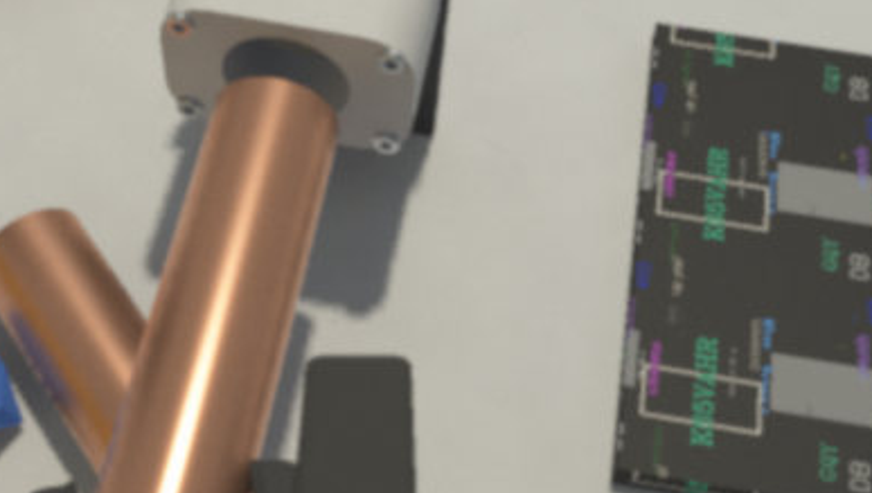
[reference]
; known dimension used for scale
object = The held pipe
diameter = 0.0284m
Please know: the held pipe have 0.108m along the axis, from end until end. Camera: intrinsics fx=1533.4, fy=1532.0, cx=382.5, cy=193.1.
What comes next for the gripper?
It's lined up and straight, so push it straight in.
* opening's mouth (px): (285, 80)
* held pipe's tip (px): (277, 118)
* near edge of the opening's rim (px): (297, 41)
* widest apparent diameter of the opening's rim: 132 px
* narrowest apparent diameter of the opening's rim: 78 px
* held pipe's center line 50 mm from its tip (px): (224, 309)
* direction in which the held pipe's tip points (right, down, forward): [0.18, -0.81, 0.56]
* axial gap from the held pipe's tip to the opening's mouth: 10 mm
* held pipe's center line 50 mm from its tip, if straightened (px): (221, 309)
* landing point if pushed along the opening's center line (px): (287, 82)
